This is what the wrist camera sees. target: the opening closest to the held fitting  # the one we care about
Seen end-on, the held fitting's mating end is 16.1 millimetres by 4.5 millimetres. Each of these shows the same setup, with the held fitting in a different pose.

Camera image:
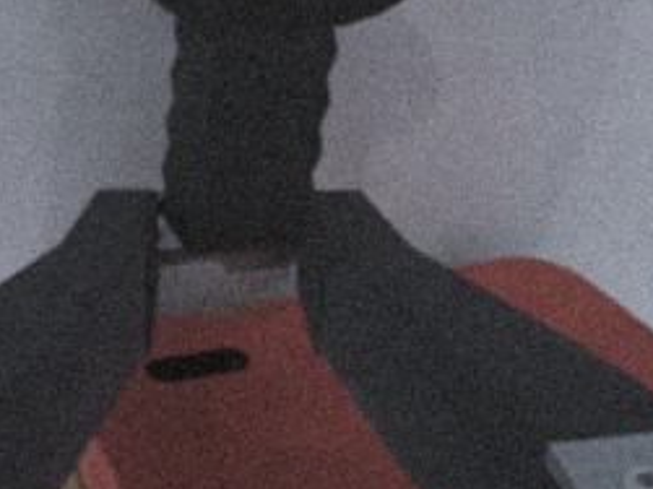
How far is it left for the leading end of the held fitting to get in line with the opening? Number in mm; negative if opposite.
2.1
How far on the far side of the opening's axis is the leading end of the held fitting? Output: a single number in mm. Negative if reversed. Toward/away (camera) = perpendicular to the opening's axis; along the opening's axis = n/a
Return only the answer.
1.6
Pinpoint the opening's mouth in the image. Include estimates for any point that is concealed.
(198, 364)

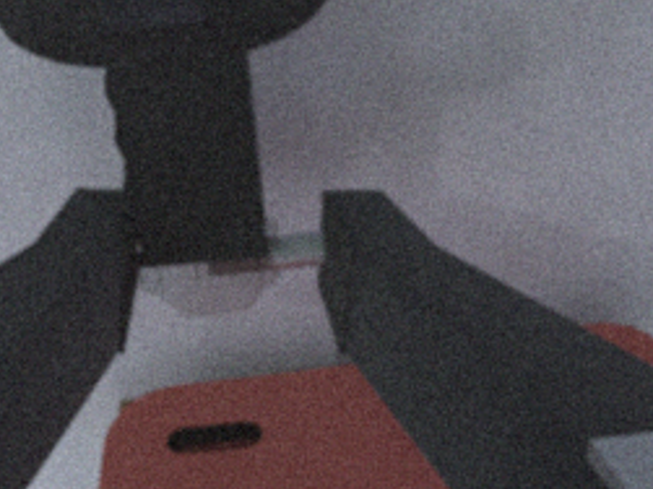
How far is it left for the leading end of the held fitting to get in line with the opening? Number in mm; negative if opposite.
4.9
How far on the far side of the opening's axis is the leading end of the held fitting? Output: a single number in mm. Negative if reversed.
-1.0
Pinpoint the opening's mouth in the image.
(214, 437)

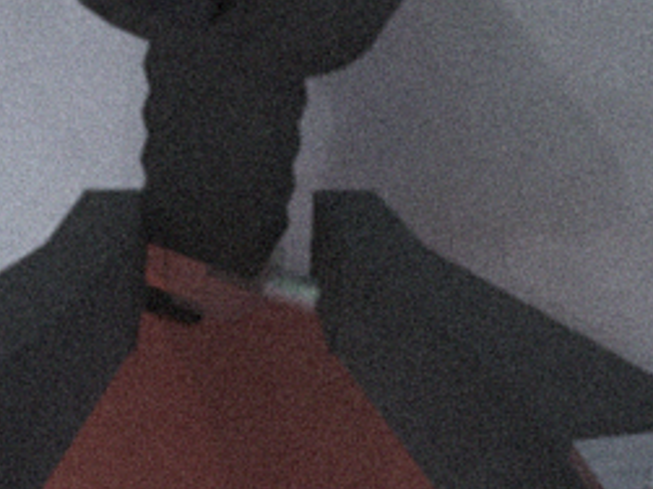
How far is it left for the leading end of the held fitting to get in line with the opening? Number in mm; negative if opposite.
8.6
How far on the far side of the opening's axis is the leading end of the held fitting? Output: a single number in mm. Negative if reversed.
-5.1
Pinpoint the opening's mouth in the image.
(156, 301)

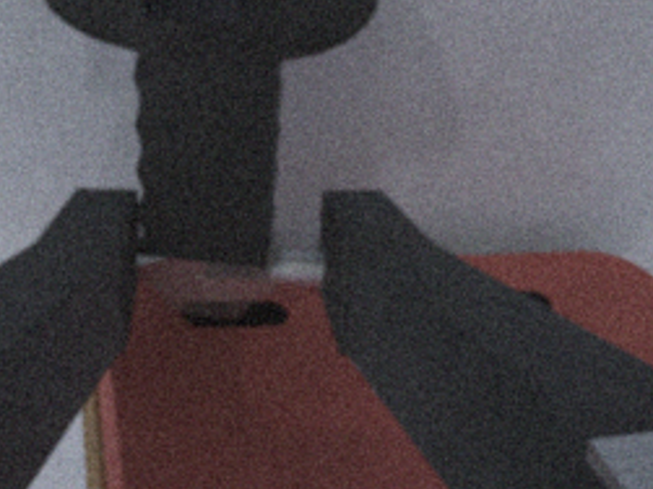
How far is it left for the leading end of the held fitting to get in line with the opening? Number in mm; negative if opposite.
-4.7
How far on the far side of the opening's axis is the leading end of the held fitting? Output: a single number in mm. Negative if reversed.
-1.2
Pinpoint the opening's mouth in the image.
(235, 313)
